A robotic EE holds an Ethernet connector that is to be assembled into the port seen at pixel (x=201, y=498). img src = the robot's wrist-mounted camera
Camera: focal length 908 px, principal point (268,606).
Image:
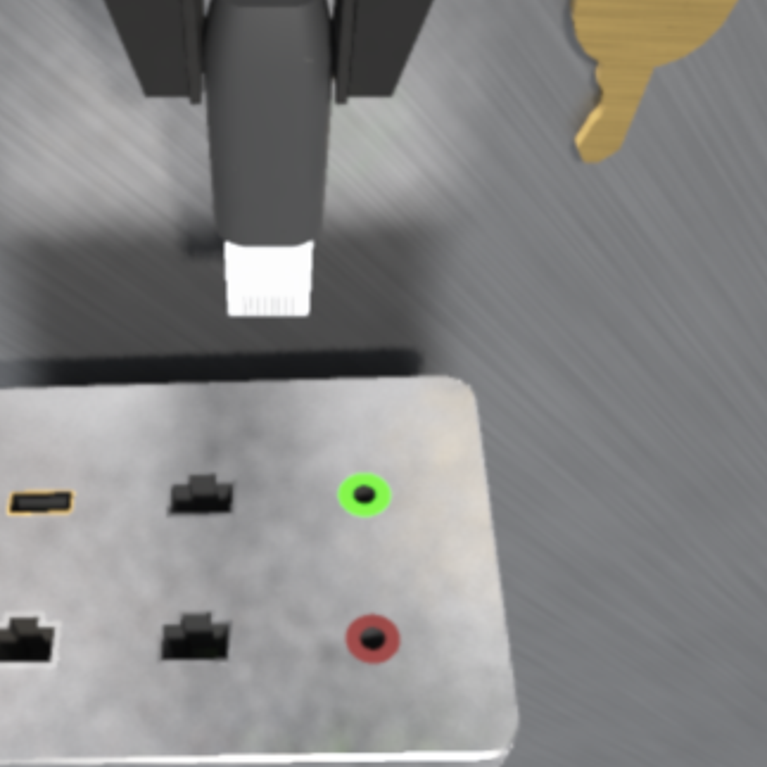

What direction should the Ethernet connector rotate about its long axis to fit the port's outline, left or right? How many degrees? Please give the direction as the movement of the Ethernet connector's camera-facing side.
0 deg
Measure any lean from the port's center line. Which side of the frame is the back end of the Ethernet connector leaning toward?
Right
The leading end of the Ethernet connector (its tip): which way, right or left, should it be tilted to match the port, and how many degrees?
Right, 2°
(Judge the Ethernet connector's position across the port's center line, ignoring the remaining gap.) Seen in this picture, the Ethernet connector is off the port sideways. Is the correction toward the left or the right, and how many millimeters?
Toward the left, 16 mm
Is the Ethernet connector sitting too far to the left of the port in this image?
No
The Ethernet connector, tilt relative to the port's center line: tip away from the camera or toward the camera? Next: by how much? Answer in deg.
away, 4 deg
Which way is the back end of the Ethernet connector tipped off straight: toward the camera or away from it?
The back end is tipped toward the camera.
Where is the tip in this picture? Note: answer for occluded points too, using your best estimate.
(268,298)
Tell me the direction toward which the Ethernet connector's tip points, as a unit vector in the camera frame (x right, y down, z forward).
[0.00, 0.41, 0.91]
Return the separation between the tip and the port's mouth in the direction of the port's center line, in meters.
0.050 m
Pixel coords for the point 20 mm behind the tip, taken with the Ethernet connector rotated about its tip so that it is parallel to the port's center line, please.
(261,180)
